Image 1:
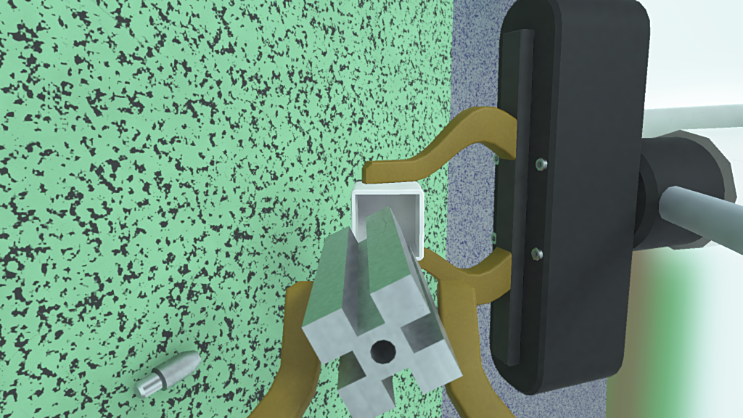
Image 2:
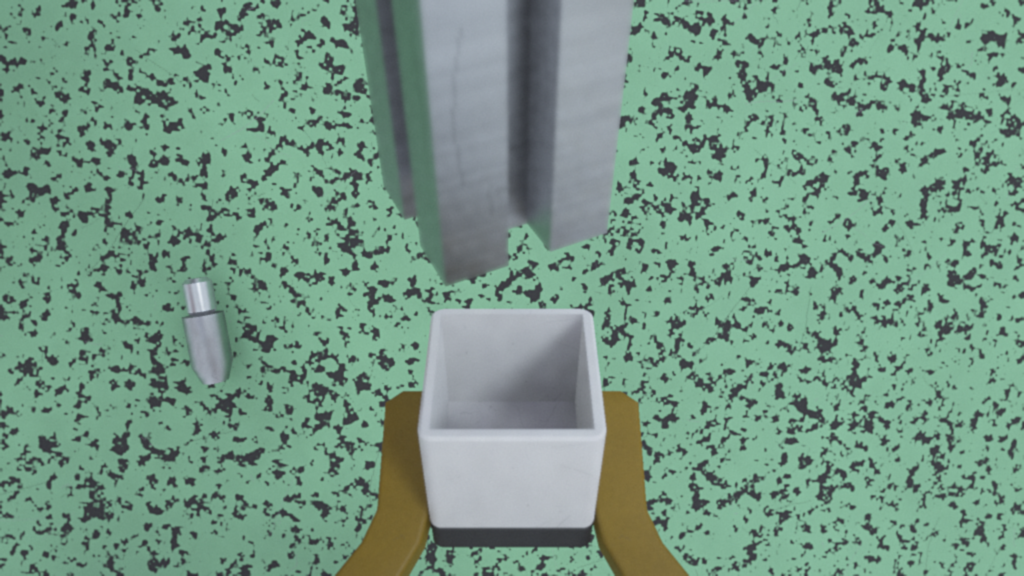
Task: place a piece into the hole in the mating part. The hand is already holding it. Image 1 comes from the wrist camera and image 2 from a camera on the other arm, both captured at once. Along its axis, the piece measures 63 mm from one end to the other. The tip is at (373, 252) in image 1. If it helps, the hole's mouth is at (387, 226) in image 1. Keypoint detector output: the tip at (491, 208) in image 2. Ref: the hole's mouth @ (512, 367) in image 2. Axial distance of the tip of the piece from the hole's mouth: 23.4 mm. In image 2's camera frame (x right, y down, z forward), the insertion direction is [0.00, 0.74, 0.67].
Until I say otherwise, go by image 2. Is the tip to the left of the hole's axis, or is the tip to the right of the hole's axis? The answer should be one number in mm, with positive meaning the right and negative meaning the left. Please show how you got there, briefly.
Tip at (491, 208), hole at (512, 367)
Gap along the axis ≈ 23.4 mm
Pushed straight in, it lands at (494, 344)
Its miss has a component of 17.5 px to the left
Scale that way ≈ 7.22 px/mm
Offset = 17.5 / 7.22 = 2.4 mm
Answer: -2.4

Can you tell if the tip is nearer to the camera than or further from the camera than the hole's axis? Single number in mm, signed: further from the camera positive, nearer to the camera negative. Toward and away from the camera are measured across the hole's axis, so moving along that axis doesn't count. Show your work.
Image 2: tip at (491, 208), hole at (512, 367)
Image 1: tip at (373, 252), hole at (387, 226)
Let g be the gap along the axis, d the offset away from image 2's camera, and s the offset to the right in image 2
s ≈ -2.4 mm
In image 2 it looks 18.9 mm out along the axis: 0.67 g + 0.74 d + 0.01 s = 18.9
In image 1 it looks -4.6 mm across the axis (right is positive): -1.0 d + 0.05 s = -4.6
Solving: g = 23.3 mm, d = 4.5 mm
Answer: 4.5

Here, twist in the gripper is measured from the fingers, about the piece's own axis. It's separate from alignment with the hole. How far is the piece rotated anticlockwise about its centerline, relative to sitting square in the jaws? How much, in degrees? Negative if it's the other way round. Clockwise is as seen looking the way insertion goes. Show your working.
Across its tip, its midline runs from (412, 232) to (564, 186)
Square in the fingers, that would run from (407, 208) to (574, 208)
So it's rolled about 26° anticlockwise
Answer: 26

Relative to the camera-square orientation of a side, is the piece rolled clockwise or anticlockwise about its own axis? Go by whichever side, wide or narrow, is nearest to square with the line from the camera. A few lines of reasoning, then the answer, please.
Across its tip, its midline runs from (412, 232) to (564, 186)
Square to the camera, that would run from (407, 210) to (574, 206)
So it's rolled about 24° anticlockwise
Answer: Anticlockwise

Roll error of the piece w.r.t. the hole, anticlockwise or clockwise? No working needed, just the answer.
Anticlockwise

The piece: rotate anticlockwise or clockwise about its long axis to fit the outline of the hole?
Clockwise
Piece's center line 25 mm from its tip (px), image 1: (376, 280)
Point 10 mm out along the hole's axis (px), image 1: (388, 232)
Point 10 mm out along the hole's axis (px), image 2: (512, 314)
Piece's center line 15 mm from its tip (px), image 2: (488, 95)
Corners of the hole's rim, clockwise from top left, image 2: (441, 314), (582, 314), (594, 429), (429, 429)
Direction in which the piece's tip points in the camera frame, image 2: [0.00, 0.72, 0.70]
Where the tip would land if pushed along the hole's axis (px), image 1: (374, 233)

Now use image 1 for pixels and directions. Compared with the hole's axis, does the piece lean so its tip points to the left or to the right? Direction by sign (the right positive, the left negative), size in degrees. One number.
-2
